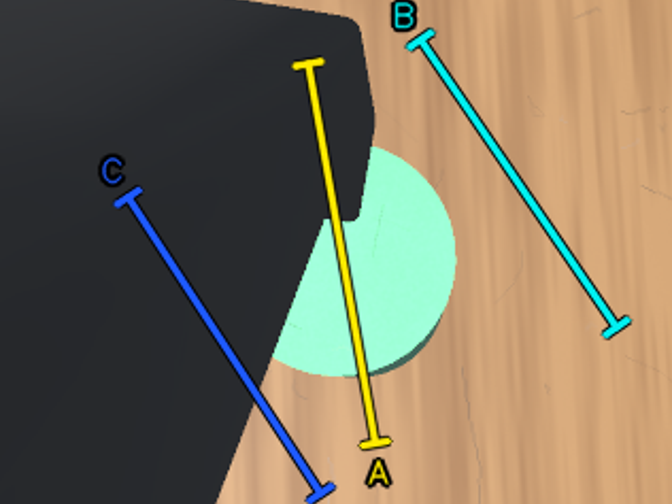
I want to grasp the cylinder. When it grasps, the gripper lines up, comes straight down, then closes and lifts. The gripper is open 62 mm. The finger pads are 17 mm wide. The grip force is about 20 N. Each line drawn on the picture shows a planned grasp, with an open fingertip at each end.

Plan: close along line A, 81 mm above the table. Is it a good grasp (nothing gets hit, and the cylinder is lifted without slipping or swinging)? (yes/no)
yes
